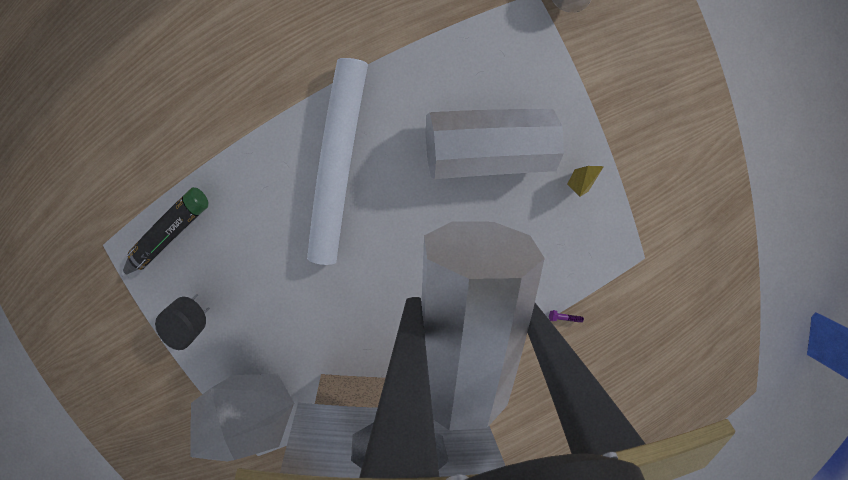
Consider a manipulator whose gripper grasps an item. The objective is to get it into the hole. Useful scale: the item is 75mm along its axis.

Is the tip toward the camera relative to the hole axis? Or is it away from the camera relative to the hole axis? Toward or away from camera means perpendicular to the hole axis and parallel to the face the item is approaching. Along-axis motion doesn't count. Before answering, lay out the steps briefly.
Tip at (462, 394), hole at (399, 448)
Gap along the axis ≈ 16.3 mm
Pushed straight in, it lands at (457, 422)
Its miss has a component of 33.4 px away from the camera
Scale that way ≈ 1.44 px/mm
Offset = 33.4 / 1.44 = 23.2 mm
Answer: away

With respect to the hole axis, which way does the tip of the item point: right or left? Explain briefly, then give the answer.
Tip at (462, 394)
50 mm back along its center line: (475, 307)
If it were straight, that would be at (478, 290)
The difference has a component of 3.8 px left
At about 2.62 px/mm, that's 3.8 / 2.62 = 1.5 mm
Its rear end leans asin(1.5 / 50) = 2° that way, so its tip points right
Answer: right

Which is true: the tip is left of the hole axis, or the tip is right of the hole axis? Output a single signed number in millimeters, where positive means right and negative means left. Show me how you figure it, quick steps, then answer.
Tip at (462, 394), hole at (399, 448)
Gap along the axis ≈ 16.3 mm
Pushed straight in, it lands at (457, 422)
Its miss has a component of 54.0 px right
Scale that way ≈ 2.28 px/mm
Offset = 54.0 / 2.28 = 23.7 mm
Answer: 23.7

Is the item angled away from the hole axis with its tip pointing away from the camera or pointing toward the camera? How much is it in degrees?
away, 15°

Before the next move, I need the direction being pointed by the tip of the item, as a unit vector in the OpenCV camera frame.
[-0.03, 0.88, 0.47]

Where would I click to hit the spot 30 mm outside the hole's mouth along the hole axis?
(403, 392)
